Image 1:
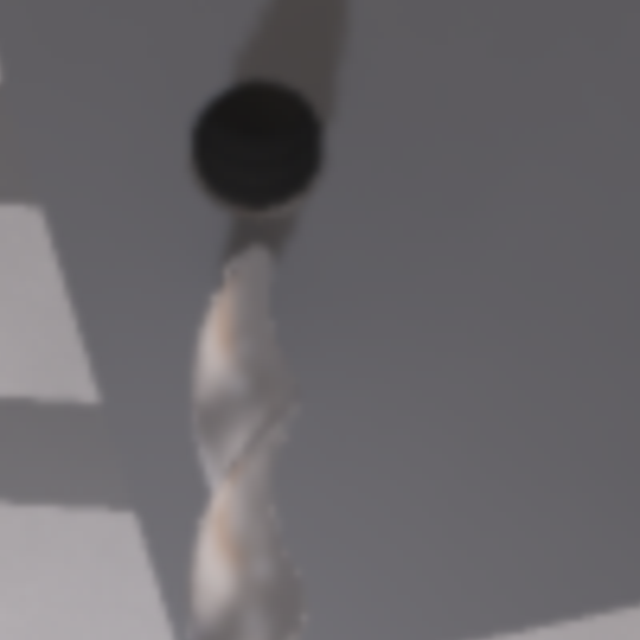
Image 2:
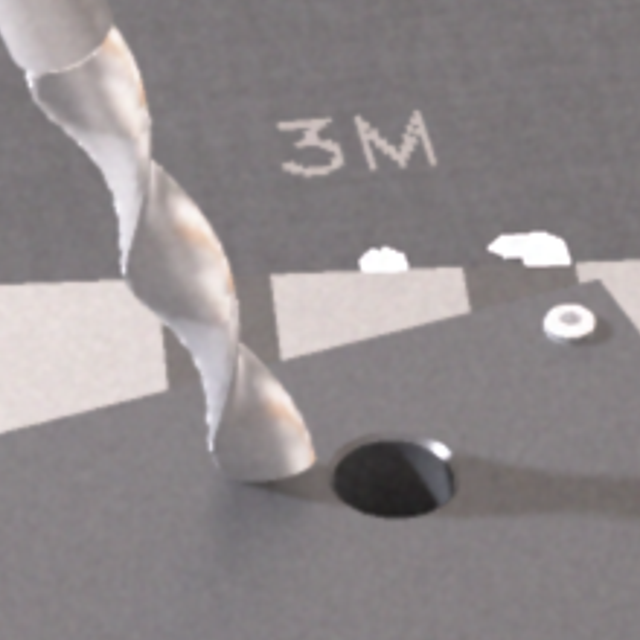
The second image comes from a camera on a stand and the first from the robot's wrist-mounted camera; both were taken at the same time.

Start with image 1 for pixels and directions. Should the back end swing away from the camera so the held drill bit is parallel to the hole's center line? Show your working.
If it were straight, the held drill bit would be seen about 20° from end-on
It's seen about 40° from end-on
Its back end leans 40 - 20 = 20° away from the camera, so its leading end points toward the camera
=> No

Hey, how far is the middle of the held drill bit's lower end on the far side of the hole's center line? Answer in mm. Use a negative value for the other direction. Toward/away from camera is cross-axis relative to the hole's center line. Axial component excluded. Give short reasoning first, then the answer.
Image 1: leading end at [244, 284], hole at [257, 149]
Image 2: leading end at [269, 464], hole at [393, 475]
Let g be the gap along the axis, d the offset away from image 1's camera, and s the offset to the right in image 1
s ≈ -0.7 mm
In image 1 it looks 10.3 mm out along the axis: 0.29 g + 0.96 d + 0.01 s = 10.3
In image 2 it looks 0.4 mm out along the axis: 0.76 g - 0.12 d - 0.64 s = 0.4
Solving: g = 1.6 mm, d = 10.3 mm
=> 10.3

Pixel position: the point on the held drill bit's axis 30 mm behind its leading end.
[247, 574]

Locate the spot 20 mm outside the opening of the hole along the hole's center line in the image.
[256, 235]

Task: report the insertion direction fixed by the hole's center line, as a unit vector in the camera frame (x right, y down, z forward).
[0.00, -0.40, 0.92]

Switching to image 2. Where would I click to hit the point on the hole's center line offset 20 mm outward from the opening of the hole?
[403, 283]

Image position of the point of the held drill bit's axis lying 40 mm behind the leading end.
[98, 109]

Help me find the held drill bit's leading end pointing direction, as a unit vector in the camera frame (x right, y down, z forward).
[0.35, 0.63, 0.70]

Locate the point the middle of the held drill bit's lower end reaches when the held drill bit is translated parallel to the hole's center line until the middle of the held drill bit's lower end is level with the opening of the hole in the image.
[269, 478]

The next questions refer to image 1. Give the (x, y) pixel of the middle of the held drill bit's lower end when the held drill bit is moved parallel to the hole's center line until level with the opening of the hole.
[245, 277]
